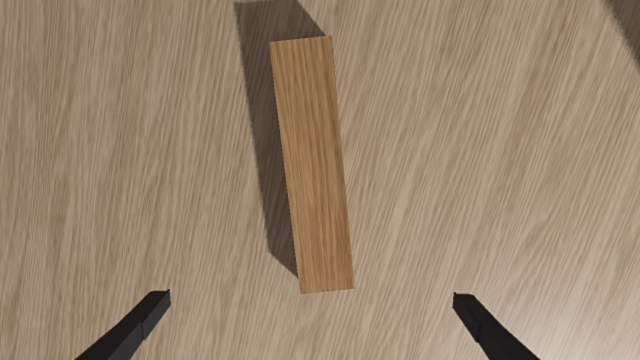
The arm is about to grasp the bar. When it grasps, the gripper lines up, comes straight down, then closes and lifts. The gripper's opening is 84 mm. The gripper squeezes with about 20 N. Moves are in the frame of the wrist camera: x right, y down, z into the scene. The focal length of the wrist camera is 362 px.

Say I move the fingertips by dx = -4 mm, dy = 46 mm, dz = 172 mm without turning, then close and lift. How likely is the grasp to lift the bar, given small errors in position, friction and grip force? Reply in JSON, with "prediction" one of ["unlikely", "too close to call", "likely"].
{"prediction": "too close to call"}
